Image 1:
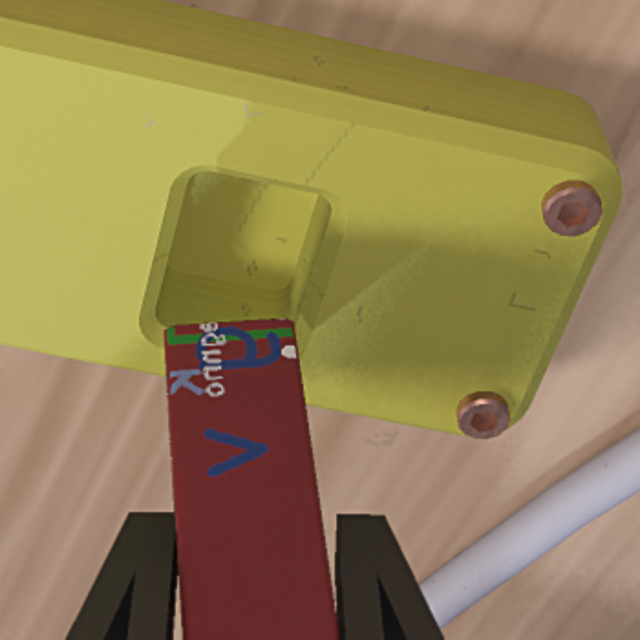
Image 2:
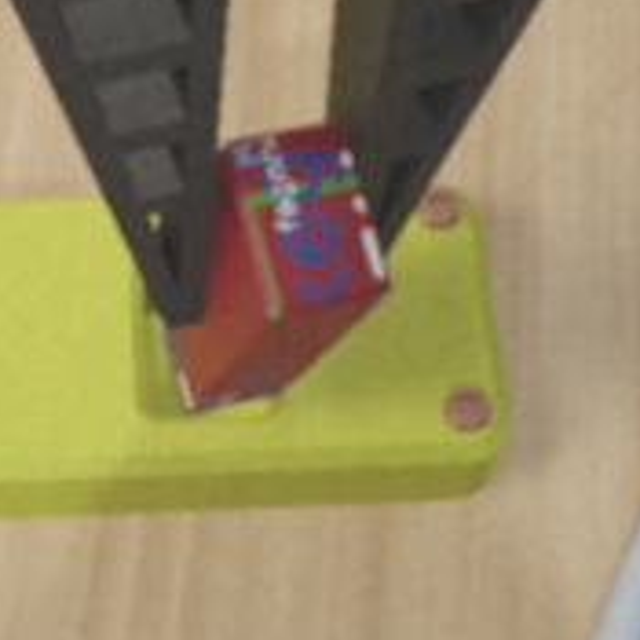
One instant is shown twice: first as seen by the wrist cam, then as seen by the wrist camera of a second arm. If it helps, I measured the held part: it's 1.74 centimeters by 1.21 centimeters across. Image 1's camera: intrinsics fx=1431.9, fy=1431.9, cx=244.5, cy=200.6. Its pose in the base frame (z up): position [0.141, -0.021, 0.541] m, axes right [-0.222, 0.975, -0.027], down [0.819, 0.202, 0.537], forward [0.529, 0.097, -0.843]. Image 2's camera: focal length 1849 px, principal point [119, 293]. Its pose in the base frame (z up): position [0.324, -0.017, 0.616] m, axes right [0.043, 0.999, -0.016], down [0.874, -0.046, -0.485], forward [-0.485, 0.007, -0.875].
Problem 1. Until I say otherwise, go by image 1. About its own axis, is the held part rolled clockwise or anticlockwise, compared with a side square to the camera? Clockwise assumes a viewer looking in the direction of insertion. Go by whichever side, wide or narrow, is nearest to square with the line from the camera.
clockwise

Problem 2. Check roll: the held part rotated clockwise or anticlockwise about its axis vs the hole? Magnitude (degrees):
anticlockwise, 13°

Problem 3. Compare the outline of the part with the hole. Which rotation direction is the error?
Counterclockwise

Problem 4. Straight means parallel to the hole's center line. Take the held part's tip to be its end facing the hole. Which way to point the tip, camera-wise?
Away from the camera.

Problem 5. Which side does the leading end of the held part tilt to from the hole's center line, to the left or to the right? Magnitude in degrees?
left, 7°

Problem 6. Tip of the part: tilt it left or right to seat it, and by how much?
Right by 7°

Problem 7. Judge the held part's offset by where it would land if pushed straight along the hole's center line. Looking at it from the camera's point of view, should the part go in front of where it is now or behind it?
front

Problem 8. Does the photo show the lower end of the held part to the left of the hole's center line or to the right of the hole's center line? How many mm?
left, 0.7 mm

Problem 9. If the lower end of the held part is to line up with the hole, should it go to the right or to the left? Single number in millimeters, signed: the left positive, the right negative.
-0.7
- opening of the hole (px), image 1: [240, 272]
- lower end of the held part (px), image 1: [228, 372]
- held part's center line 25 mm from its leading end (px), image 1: [252, 611]
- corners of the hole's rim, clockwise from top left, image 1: [190, 175], [336, 206], [287, 361], [150, 334]
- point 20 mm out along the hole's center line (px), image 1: [233, 402]
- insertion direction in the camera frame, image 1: [0.03, -0.54, 0.84]
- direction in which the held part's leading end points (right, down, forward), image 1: [-0.09, -0.73, 0.68]
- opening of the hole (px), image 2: [207, 335]
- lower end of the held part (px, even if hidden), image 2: [214, 332]
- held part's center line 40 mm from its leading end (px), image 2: [306, 217]
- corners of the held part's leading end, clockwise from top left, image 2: [151, 274], [240, 257], [277, 390], [187, 410]
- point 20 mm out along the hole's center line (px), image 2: [211, 249]
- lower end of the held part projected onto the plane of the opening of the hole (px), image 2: [211, 372]
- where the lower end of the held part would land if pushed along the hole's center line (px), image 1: [231, 310]
